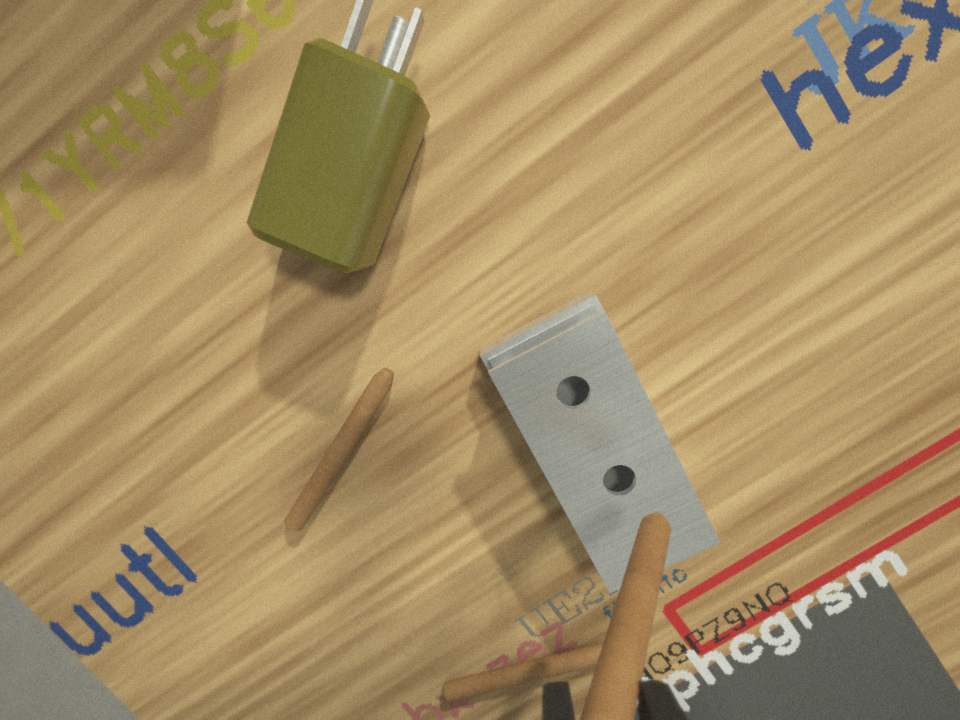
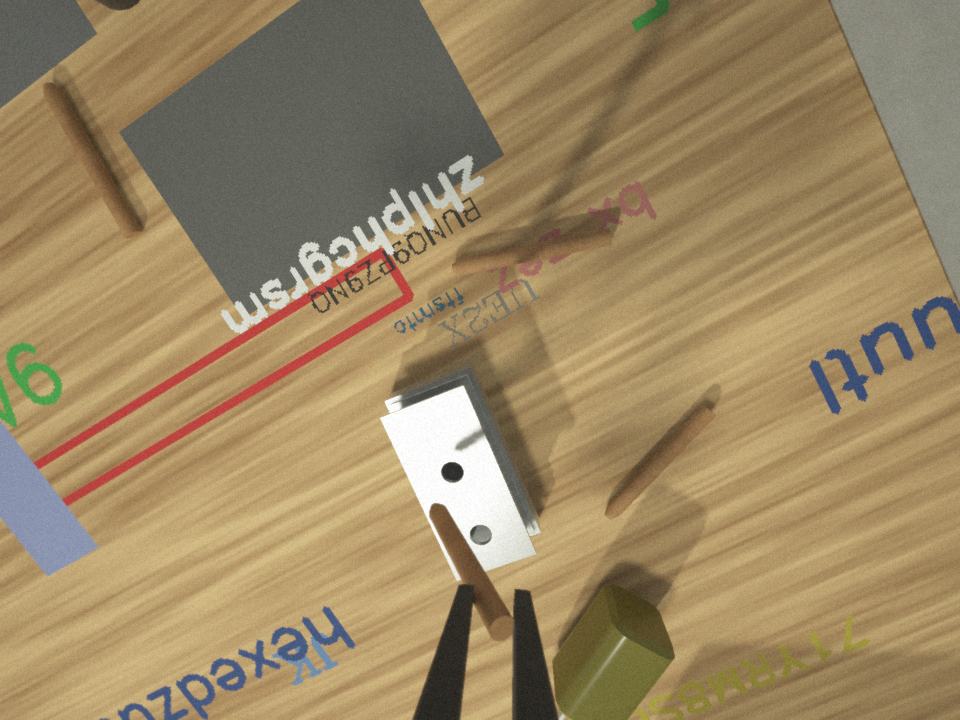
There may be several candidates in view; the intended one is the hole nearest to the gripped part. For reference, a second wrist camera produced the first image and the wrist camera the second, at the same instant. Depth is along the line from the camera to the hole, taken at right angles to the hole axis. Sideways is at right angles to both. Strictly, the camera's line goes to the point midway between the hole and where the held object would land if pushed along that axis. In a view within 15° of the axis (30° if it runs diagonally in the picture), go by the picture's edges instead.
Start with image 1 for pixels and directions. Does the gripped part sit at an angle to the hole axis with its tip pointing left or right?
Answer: right
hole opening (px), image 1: [619, 480]
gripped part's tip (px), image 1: [657, 519]
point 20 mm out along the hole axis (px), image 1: [639, 518]
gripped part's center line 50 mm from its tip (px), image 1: [612, 696]
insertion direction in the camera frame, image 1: [0.02, -0.21, 0.98]
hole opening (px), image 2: [452, 472]
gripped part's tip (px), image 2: [435, 507]
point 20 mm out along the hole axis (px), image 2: [445, 498]
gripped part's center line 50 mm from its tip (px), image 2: [488, 603]
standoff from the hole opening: 23.7 mm
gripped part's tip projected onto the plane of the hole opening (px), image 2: [444, 475]
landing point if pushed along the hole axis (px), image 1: [630, 474]
